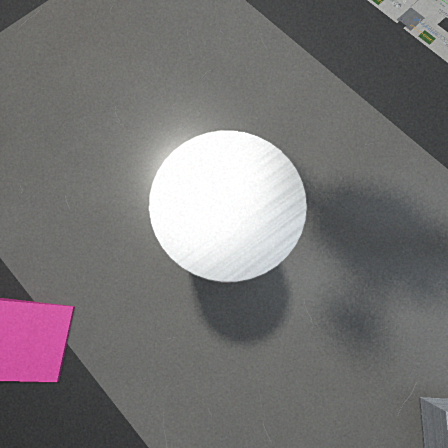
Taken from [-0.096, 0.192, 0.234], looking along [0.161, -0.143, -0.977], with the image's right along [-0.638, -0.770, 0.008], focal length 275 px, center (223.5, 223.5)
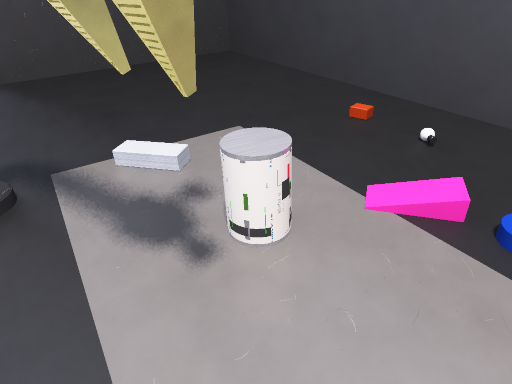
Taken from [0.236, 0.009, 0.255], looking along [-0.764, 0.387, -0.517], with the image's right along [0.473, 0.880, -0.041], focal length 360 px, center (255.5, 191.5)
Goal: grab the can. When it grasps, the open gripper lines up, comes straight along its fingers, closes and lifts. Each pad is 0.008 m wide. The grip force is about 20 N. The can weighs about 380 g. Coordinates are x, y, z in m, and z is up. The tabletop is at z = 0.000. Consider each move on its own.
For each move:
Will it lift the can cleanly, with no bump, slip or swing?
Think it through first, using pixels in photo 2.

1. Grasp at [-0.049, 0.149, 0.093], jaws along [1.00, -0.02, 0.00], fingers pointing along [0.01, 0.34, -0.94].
Open fingertips: [232, 150] and [274, 186]
Their height above the table: 0.093 m
Way in: a finger hits the can at [222, 137].
Answer: No.

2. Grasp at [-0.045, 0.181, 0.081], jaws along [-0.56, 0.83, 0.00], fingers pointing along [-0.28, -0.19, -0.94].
Open fingertips: [261, 191] and [297, 153]
Their height above the table: 0.081 m
Way in: clear.
The fingers overlap it by 0.030 m from their tips.
They meet a corner or a slope.
That's too steep for friction to hold.
Answer: No.

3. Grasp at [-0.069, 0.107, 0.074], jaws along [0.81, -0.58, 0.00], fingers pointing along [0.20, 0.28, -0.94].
Open fingertips: [193, 211] and [216, 165]
Their height above the table: 0.074 m
Way in: clear.
Between the pads: nothing. They close 0.008 m to the side of it.
Answer: No.
